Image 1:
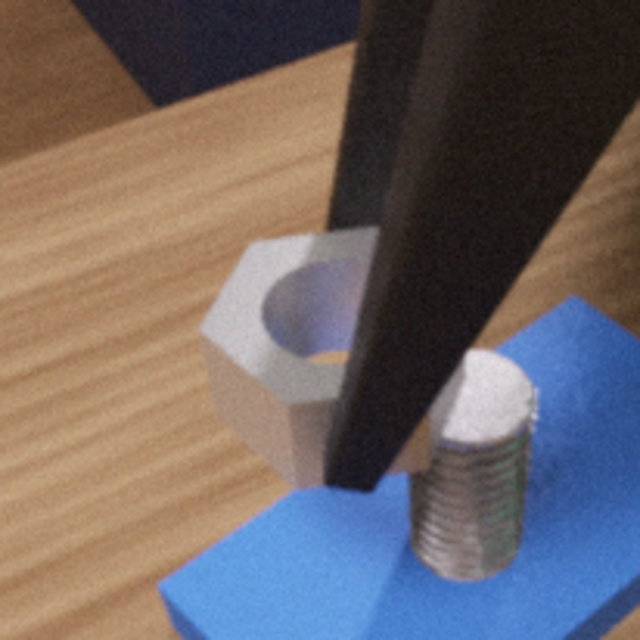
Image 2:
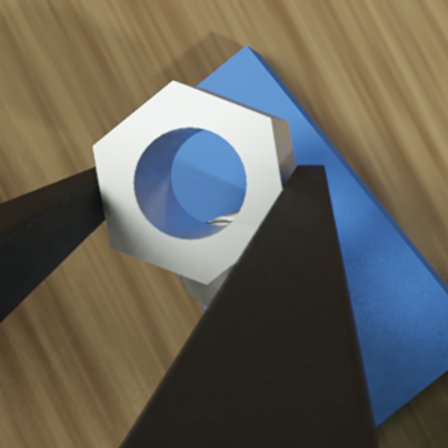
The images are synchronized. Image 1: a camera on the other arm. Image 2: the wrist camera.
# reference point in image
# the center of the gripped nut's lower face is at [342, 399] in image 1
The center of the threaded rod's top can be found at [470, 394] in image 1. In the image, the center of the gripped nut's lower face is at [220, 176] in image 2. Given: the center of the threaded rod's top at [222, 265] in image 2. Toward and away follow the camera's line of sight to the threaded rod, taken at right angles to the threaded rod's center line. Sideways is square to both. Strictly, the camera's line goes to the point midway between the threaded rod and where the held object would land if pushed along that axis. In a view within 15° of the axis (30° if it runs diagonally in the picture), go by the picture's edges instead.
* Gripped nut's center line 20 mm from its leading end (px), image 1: [337, 311]
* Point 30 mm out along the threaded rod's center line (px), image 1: [474, 260]
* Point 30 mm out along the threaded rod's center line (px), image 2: [171, 296]
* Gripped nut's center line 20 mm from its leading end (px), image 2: [190, 183]
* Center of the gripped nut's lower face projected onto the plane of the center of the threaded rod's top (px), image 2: [221, 176]
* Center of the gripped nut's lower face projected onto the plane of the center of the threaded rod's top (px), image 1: [343, 403]
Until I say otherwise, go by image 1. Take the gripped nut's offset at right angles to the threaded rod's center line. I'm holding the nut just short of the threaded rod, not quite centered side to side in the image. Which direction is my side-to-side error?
Leftward.
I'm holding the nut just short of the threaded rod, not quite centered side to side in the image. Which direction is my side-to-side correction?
Rightward.
